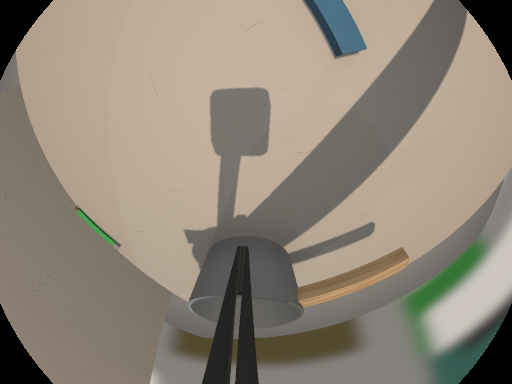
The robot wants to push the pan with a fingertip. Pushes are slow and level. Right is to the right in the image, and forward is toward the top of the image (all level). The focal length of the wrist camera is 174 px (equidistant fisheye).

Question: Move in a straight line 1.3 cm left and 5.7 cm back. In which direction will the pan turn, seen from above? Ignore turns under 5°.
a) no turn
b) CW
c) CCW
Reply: c

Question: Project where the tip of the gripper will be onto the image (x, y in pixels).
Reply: [232, 284]

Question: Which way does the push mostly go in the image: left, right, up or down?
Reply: down

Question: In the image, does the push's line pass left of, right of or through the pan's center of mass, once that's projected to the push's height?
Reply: Left of it

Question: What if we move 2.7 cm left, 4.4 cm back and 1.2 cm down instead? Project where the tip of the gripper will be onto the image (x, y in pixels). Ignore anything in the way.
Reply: [217, 265]

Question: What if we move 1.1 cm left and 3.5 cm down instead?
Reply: [233, 215]

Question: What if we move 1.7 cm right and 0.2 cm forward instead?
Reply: [268, 246]

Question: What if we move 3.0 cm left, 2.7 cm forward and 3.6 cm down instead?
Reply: [206, 187]

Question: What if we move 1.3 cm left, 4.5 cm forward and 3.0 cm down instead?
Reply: [224, 169]

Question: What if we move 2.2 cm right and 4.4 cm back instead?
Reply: [271, 279]

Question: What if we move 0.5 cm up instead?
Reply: [242, 254]
